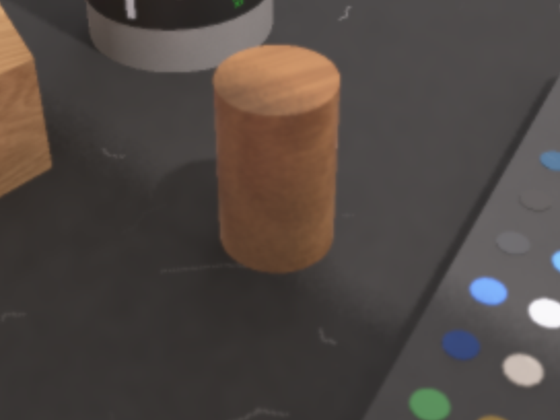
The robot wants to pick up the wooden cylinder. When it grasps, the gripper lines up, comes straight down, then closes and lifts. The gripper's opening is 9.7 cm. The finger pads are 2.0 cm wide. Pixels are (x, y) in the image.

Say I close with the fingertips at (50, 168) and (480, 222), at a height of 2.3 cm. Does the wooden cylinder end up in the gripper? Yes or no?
Yes
